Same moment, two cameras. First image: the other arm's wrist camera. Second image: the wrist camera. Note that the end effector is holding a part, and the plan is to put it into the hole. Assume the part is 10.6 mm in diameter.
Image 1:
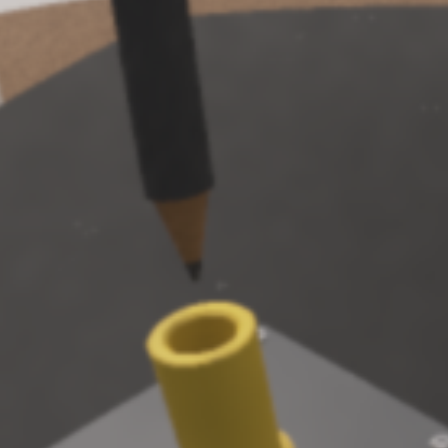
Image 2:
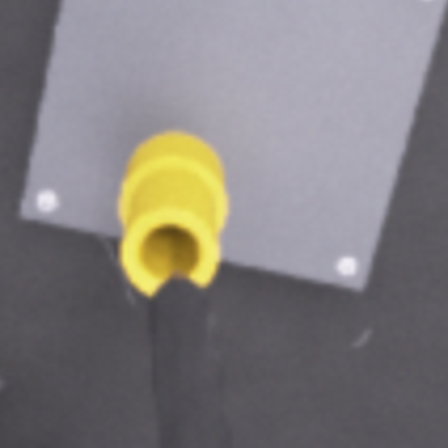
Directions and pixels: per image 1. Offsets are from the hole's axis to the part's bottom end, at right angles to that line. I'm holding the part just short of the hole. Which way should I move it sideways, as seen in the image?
Left.

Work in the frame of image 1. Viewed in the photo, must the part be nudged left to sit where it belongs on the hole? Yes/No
Yes

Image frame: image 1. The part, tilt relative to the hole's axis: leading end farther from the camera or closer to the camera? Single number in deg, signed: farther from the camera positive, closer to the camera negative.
-2

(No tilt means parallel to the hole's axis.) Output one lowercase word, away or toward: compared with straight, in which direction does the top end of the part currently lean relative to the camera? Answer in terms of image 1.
away

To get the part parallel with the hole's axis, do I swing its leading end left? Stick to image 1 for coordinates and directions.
no

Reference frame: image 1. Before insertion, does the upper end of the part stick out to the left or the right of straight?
right
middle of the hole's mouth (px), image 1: (201, 331)
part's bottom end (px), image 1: (196, 279)
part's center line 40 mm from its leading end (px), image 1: (154, 30)
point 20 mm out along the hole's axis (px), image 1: (174, 221)
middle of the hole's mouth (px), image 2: (169, 255)
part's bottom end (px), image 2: (176, 272)
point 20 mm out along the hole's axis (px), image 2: (167, 294)
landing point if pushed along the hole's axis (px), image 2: (177, 255)
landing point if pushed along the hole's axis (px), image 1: (207, 327)

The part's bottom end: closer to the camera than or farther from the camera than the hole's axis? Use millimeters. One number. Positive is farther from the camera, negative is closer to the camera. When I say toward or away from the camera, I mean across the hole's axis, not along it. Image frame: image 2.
0

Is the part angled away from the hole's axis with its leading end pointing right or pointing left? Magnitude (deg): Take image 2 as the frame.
left, 3 deg
